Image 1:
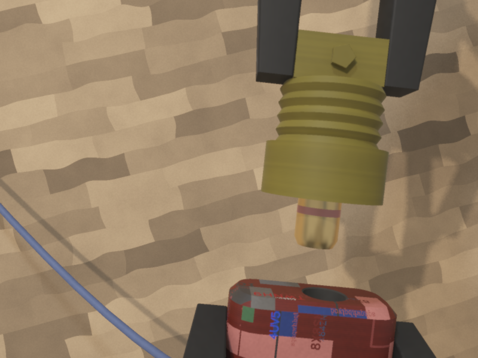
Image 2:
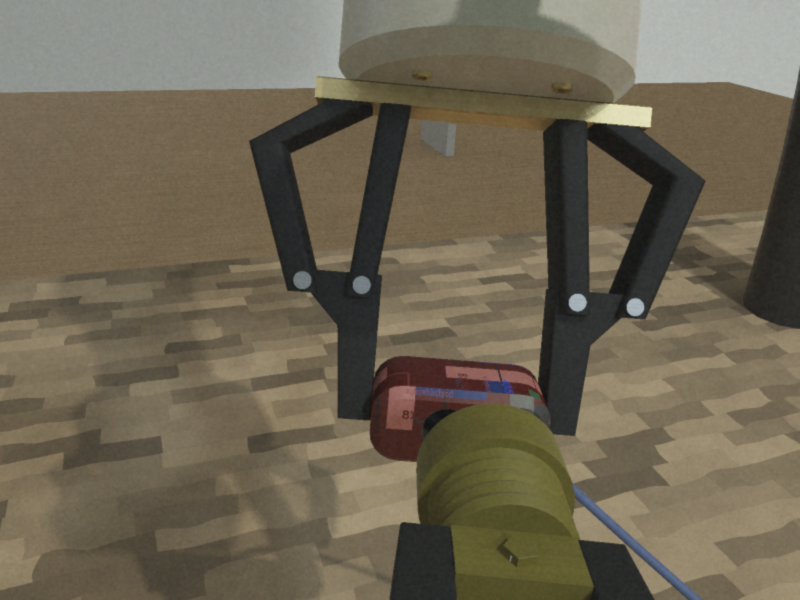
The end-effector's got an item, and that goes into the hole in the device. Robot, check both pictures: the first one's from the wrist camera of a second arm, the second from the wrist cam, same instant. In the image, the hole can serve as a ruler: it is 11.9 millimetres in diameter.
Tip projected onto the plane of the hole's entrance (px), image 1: (308, 302)
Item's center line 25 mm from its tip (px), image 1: (325, 148)
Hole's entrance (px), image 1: (324, 293)
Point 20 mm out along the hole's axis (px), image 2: (451, 479)

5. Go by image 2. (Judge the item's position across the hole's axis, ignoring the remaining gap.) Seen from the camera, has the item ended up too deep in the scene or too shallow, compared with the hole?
Too shallow

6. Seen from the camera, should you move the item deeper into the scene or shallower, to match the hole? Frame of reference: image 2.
Deeper
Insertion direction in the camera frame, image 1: [-0.11, 0.99, 0.02]
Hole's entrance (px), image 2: (446, 430)
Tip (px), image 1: (314, 245)

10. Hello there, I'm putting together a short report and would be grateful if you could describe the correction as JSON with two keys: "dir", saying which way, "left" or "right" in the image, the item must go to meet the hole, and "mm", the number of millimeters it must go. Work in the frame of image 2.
{"dir": "left", "mm": 8.2}
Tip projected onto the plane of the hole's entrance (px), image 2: (475, 402)
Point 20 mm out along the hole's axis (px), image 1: (332, 222)
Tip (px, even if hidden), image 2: (482, 434)
